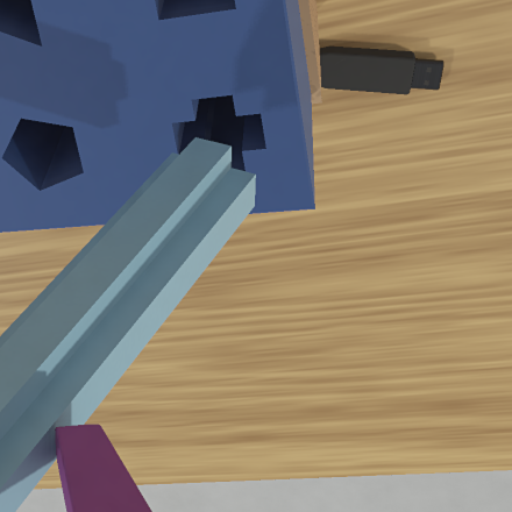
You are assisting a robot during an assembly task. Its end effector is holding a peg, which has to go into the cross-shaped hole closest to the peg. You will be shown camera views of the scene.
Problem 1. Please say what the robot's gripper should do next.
Tilt the peg's rear end 21° right and 5° closer to the camera, pivoting on its leading end. Turn it 10° counterclockwise, as seen from its rear end. Then guide it straight in.
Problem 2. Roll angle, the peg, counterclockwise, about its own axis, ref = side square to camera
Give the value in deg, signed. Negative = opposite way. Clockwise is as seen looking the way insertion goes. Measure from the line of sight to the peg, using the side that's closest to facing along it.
31
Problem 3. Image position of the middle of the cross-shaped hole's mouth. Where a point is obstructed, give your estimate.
[218, 135]
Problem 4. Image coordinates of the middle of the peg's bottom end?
[212, 178]
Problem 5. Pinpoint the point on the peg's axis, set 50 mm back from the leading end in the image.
[54, 362]
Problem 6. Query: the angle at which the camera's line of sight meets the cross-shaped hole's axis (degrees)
28°
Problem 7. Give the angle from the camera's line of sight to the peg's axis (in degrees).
41°
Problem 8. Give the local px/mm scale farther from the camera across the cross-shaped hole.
4.9
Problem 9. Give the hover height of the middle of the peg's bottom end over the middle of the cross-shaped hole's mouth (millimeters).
15 mm
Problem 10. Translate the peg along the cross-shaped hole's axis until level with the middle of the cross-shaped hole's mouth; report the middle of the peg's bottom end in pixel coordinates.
[218, 135]
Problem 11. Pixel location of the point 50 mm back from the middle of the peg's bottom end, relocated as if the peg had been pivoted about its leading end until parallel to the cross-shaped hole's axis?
[188, 377]
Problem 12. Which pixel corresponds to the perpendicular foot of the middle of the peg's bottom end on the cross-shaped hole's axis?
[213, 178]
